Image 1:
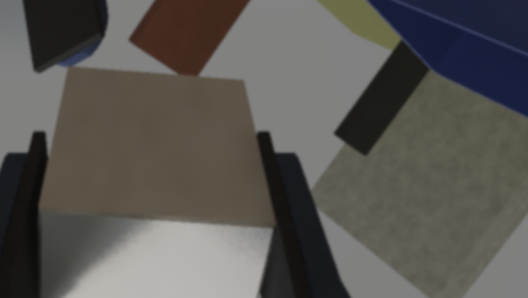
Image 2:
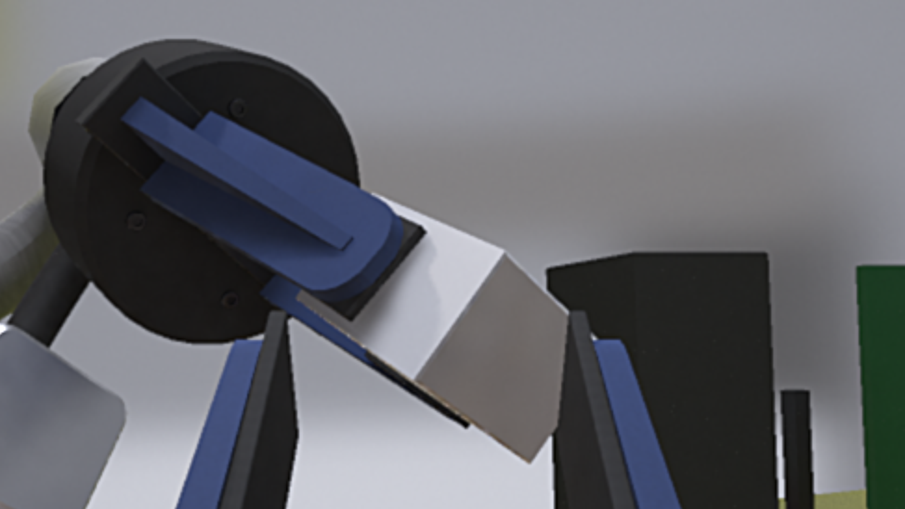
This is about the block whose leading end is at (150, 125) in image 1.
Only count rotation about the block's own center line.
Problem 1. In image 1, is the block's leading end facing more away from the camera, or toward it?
Away
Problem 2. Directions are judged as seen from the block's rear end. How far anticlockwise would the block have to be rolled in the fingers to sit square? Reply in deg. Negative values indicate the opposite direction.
5
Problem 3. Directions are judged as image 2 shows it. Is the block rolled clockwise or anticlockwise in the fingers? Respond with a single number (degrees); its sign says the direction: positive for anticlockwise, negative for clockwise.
5
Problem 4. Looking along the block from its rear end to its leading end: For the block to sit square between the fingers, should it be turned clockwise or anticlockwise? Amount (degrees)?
5° anticlockwise
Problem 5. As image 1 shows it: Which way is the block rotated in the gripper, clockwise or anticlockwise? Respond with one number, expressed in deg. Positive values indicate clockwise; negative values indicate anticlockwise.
5
